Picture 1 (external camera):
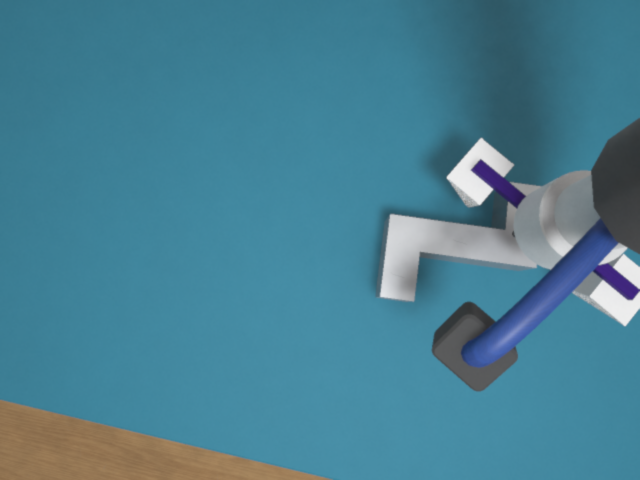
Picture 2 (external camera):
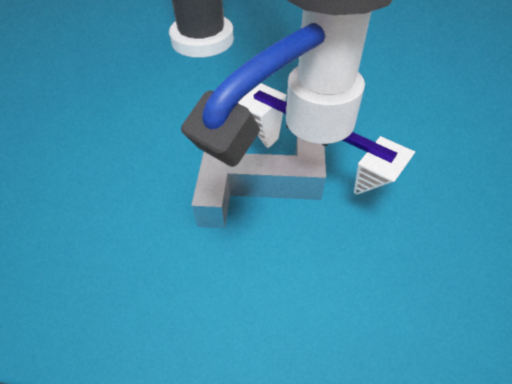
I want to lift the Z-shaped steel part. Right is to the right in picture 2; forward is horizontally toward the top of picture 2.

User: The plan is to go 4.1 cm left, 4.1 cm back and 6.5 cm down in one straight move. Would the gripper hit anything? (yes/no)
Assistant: yes
